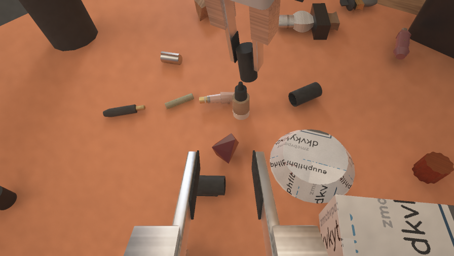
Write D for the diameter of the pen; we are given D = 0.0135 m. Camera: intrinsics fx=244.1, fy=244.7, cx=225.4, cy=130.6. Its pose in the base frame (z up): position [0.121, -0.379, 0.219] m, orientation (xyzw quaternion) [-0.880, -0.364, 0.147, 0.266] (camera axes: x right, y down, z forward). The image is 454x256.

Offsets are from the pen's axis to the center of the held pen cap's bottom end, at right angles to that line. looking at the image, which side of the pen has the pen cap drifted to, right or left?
right

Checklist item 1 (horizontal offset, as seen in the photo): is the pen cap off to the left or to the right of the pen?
Right

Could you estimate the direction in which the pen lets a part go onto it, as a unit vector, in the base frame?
[0.00, 0.00, -1.00]

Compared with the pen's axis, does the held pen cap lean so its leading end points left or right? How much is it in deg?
right, 6.2 degrees

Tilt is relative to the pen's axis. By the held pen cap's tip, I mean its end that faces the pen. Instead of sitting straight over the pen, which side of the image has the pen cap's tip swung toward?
Right

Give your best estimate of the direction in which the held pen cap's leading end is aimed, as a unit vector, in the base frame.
[0.12, 0.03, -0.99]

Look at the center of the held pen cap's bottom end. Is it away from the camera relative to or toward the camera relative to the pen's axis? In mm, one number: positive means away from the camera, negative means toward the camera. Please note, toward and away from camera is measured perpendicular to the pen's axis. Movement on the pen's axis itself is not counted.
+6.2

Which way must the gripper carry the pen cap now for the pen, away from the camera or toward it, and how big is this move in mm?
Toward the camera, 6.2 mm.

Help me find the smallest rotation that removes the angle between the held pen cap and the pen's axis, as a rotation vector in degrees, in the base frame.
[-2, 7, 0]

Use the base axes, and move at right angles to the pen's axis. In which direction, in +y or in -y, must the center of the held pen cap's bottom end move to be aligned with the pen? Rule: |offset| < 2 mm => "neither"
-y

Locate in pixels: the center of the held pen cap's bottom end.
(249, 76)

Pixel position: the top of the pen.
(240, 82)

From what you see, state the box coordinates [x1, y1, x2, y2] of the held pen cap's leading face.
[240, 71, 257, 82]

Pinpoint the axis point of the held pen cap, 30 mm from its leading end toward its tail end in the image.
(245, 50)

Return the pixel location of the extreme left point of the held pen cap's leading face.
(240, 77)

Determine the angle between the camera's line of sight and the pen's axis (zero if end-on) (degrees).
46.3 degrees

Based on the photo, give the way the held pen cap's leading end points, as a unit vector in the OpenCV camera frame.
[0.17, 0.62, 0.77]

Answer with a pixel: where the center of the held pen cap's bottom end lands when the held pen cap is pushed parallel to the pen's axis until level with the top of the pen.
(248, 78)

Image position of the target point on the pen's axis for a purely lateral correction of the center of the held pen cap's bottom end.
(240, 81)

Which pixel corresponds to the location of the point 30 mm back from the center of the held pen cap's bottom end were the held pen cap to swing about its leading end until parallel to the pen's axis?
(249, 51)
